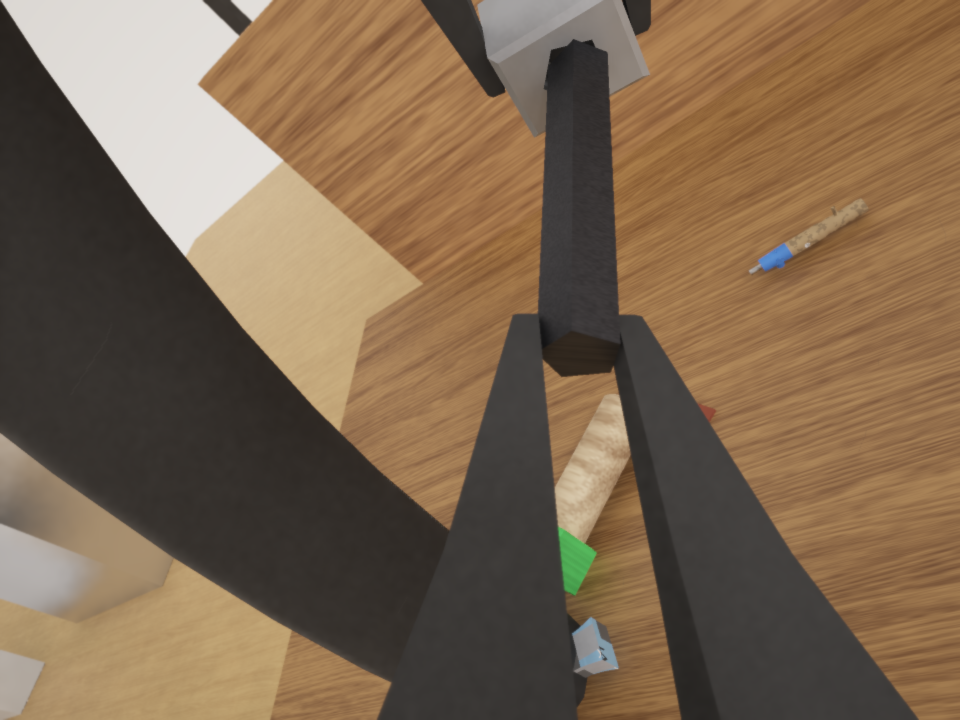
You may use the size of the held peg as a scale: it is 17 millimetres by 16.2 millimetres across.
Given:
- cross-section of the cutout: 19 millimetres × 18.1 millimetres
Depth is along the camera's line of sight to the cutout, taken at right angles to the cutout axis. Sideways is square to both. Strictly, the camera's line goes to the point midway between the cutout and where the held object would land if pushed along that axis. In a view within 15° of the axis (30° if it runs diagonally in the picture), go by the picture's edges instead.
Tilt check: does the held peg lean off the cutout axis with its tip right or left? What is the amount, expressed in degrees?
Right, 11.0 degrees
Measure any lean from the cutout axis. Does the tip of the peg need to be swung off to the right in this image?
No.
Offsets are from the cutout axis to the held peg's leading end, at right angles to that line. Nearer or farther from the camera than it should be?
nearer
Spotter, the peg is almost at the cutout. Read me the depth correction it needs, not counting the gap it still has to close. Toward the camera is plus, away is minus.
-1.3 mm
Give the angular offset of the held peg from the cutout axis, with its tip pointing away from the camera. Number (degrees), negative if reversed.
-0.8
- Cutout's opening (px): (574, 71)
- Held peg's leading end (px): (579, 67)
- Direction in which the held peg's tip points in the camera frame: [0.08, -0.83, 0.55]
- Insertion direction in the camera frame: [-0.09, -0.78, 0.62]
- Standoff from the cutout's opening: 1.6 mm
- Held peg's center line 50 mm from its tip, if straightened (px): (616, 171)
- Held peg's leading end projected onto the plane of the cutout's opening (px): (578, 64)
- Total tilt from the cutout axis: 11.0 degrees
